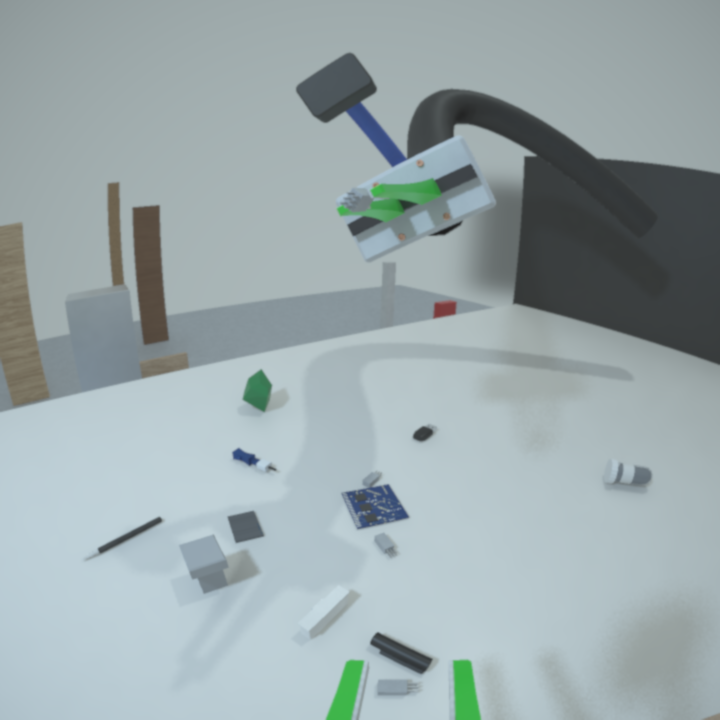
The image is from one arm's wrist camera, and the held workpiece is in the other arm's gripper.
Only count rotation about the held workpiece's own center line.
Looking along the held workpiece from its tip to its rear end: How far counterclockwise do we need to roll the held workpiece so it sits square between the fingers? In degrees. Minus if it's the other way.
-28

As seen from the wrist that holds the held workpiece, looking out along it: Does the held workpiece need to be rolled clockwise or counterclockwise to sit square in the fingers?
counterclockwise

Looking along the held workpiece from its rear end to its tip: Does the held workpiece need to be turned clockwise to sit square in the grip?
no
